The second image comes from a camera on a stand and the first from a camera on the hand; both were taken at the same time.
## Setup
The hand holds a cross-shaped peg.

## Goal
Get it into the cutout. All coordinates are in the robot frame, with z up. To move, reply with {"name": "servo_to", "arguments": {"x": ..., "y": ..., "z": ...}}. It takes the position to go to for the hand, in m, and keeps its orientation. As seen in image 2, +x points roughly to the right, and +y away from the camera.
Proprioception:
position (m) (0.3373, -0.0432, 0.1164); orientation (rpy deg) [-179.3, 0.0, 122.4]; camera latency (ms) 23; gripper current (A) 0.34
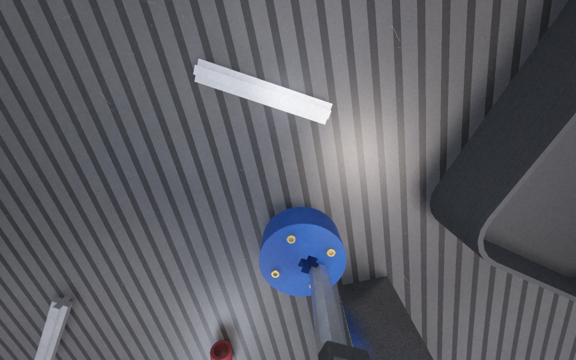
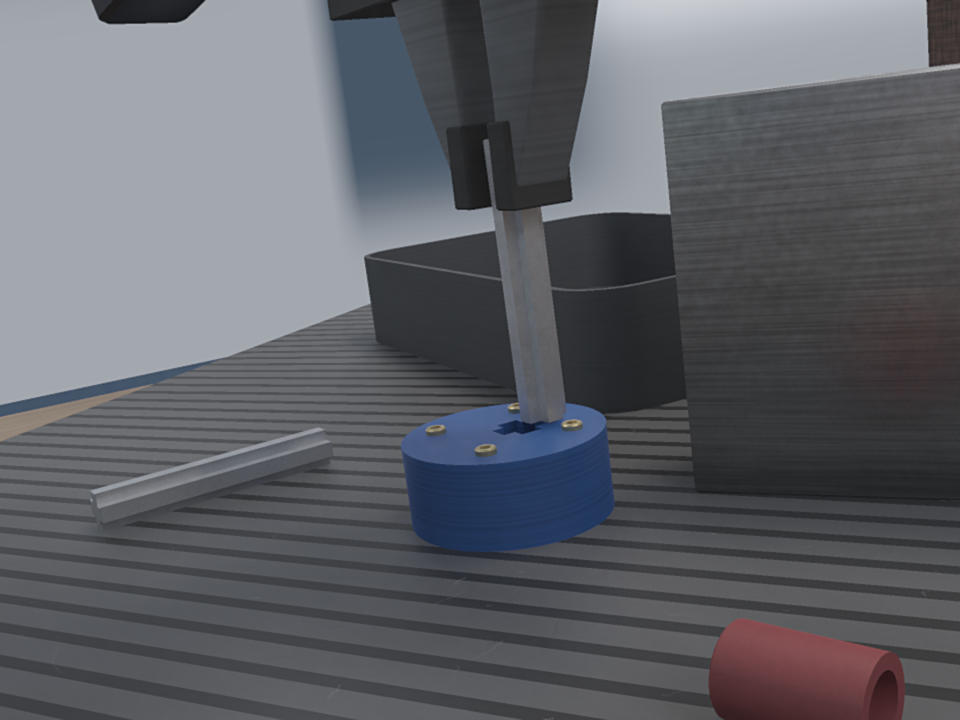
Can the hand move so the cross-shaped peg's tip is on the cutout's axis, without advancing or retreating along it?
{"name": "servo_to", "arguments": {"x": 0.3310, "y": -0.0454, "z": 0.1164}}

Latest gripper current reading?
0.34 A

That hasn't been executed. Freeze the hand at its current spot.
{"name": "servo_to", "arguments": {"x": 0.3373, "y": -0.0432, "z": 0.1164}}
